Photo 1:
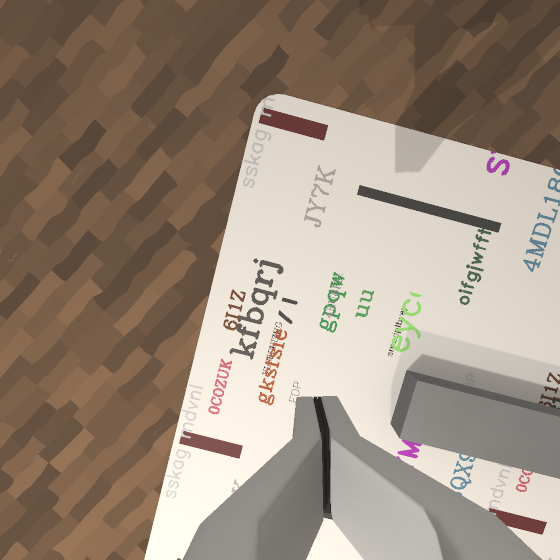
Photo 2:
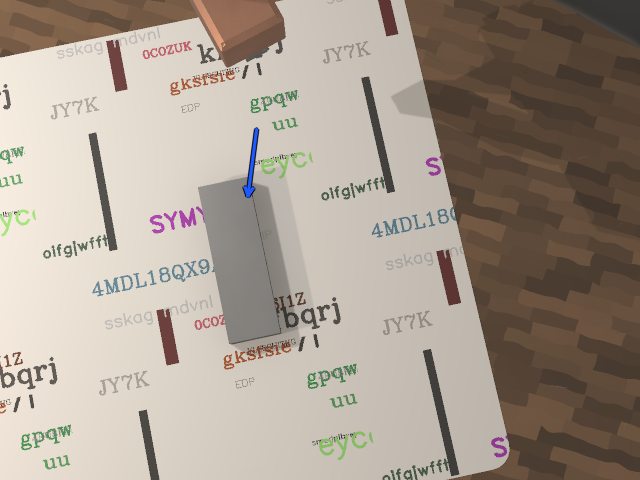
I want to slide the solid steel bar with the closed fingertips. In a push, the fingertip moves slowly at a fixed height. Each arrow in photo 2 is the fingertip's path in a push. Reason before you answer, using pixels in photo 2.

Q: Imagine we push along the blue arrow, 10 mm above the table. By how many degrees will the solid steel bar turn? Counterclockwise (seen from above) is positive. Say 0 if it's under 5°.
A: Center of mass: [239, 260]
Path: [256, 129] to [247, 195]
The line of the push goes through the center of mass.
That leaves almost no lever to turn it.
Answer: 0
